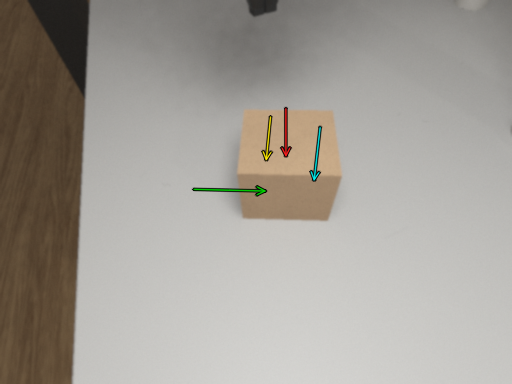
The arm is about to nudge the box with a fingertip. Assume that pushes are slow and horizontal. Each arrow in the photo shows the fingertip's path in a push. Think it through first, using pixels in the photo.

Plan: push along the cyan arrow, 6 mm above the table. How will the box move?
Center of mass: [286, 166]
Path: [320, 127] to [314, 179]
Looking along the push, its line passes 25 mm left of the center of mass.
Pushing on the left turns it clockwise.
Answer: It slides, and turns clockwise by about 35° (seen from above).
